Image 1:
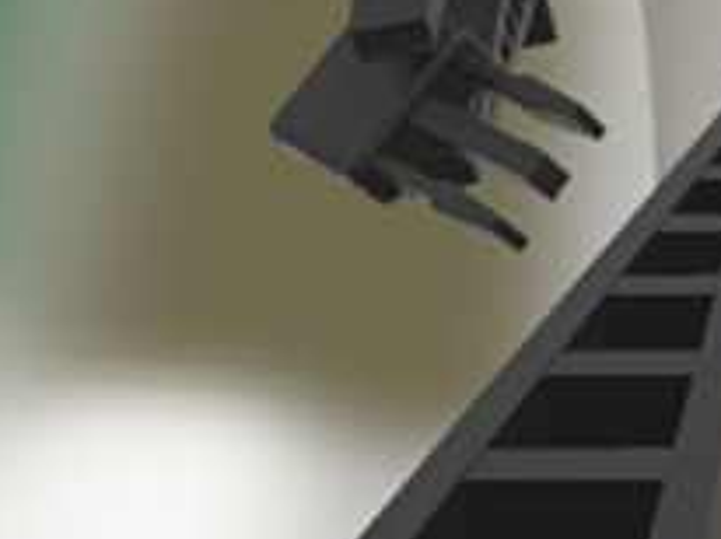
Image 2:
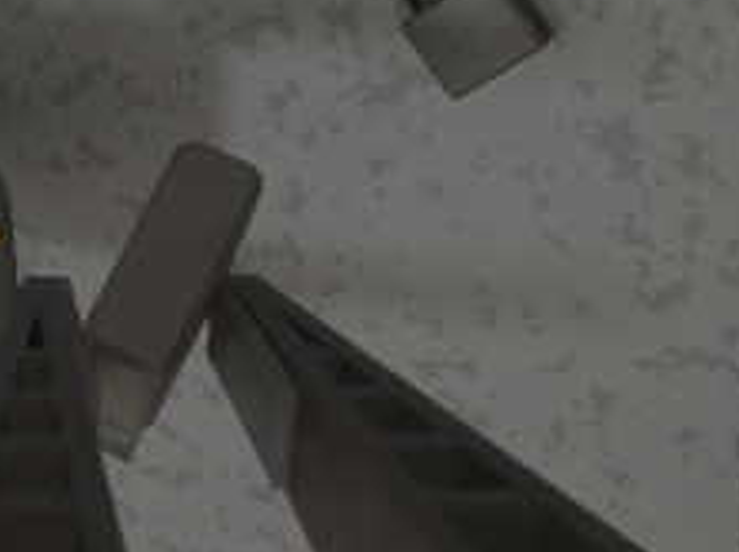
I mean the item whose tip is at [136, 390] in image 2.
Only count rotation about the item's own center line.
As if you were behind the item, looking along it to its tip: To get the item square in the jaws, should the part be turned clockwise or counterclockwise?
Counterclockwise

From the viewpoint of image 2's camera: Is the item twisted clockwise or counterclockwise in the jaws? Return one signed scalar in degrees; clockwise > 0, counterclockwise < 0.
28
